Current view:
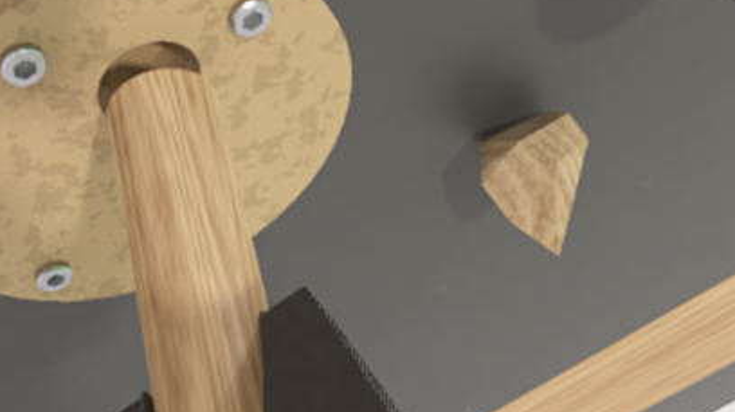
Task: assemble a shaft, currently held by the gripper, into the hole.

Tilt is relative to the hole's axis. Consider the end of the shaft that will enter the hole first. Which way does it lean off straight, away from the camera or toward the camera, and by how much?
Toward the camera, 2°

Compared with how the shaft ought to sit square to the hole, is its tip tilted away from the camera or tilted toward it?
Toward it

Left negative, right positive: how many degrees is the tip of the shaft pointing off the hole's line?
12°

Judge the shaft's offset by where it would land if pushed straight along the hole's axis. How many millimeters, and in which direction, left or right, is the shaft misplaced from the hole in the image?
0.6 mm, right

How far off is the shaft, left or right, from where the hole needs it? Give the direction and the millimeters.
0.6 mm right
